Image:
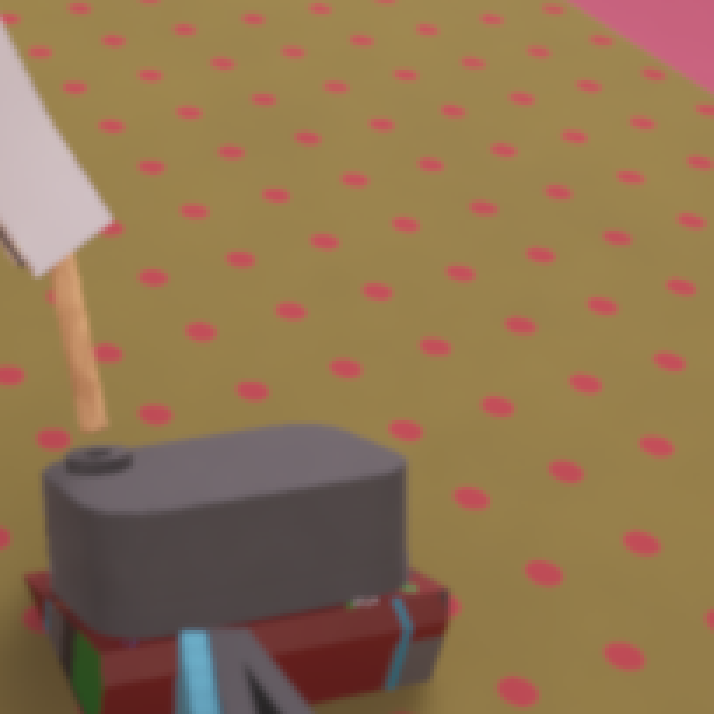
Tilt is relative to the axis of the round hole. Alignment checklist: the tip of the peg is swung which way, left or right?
right
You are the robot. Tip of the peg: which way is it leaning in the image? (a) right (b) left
a
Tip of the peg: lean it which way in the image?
Left
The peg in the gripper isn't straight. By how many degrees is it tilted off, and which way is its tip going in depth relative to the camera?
15.4°, tip toward the camera
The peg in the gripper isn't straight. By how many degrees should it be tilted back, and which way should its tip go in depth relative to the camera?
15.4°, tip away from the camera
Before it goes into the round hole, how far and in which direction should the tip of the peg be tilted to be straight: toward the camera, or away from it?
15.4° away from the camera
